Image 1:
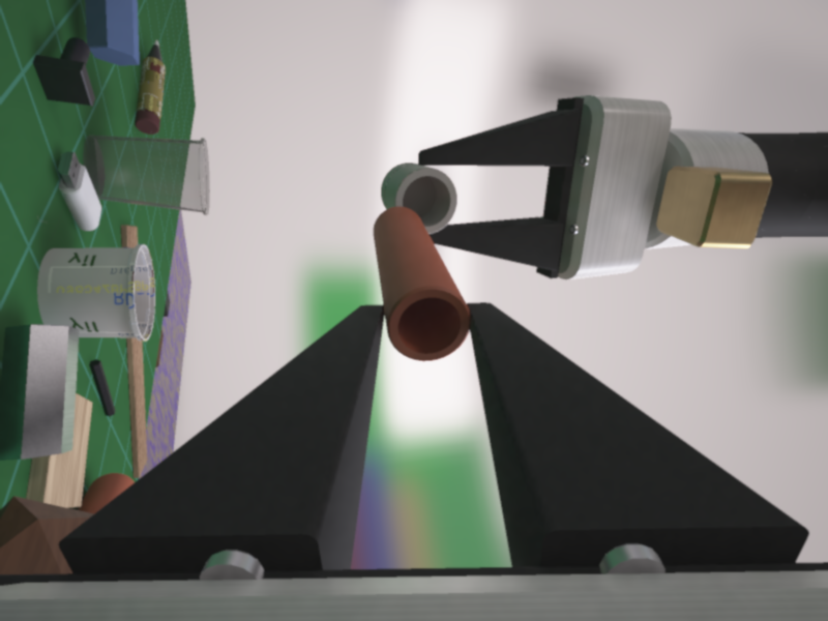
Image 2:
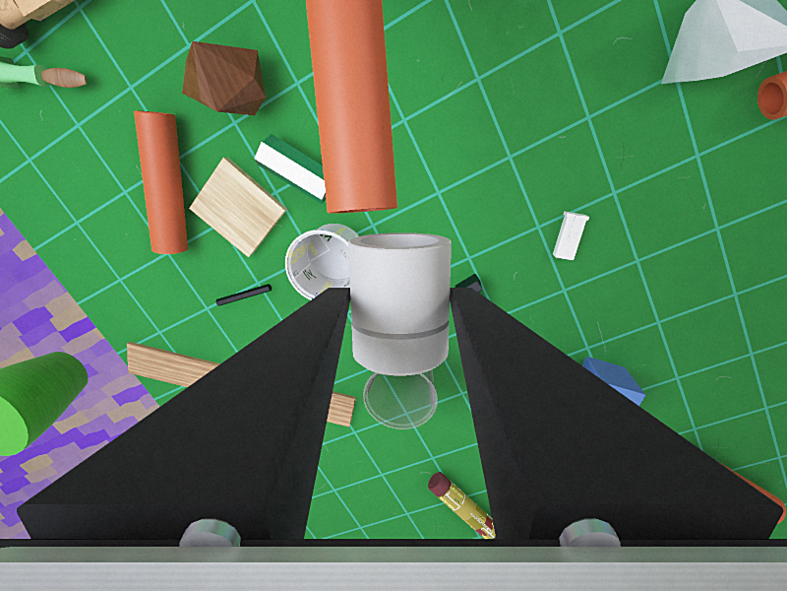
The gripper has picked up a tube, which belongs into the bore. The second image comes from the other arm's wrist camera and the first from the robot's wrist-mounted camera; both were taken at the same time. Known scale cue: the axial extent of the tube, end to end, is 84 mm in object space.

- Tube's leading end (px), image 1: (398, 231)
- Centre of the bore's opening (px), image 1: (426, 201)
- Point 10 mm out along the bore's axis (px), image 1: (433, 205)
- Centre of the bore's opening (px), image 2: (399, 240)
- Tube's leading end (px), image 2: (362, 210)
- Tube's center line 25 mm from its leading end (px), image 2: (355, 123)
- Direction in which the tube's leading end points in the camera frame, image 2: [0.08, 0.98, 0.16]
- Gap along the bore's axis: 0.0068 m
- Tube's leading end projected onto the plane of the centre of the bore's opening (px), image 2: (363, 232)
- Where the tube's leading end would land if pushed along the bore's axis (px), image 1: (394, 228)
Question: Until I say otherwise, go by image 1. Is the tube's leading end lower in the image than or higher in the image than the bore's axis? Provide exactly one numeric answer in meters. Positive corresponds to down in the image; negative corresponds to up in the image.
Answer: 0.0107
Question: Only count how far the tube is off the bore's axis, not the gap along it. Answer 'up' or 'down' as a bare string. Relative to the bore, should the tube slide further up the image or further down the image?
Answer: up
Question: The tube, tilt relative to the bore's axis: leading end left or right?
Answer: Right
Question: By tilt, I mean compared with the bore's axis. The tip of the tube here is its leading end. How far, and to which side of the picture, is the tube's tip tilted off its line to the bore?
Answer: 7° to the right
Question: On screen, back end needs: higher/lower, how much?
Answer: Higher, 4°
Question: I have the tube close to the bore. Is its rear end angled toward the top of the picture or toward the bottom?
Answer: Bottom
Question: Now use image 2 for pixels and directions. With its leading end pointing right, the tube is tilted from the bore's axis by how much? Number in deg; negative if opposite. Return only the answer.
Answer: 4
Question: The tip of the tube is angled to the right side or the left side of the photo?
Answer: It is angled to the right side.
